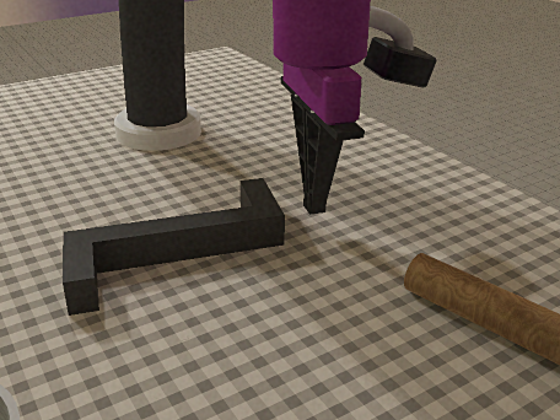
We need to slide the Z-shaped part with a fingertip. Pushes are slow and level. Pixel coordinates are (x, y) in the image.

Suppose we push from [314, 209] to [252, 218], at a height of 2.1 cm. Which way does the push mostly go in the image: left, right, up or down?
left

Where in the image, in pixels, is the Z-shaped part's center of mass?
[177, 238]

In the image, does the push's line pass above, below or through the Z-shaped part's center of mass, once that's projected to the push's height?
Through it

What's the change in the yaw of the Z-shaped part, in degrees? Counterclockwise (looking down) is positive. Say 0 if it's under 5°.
0
